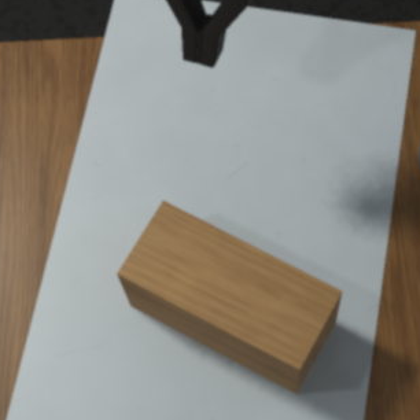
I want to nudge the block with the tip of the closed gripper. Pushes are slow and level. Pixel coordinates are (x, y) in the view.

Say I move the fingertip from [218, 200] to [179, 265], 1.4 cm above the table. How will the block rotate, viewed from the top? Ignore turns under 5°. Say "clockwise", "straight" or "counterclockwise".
counterclockwise
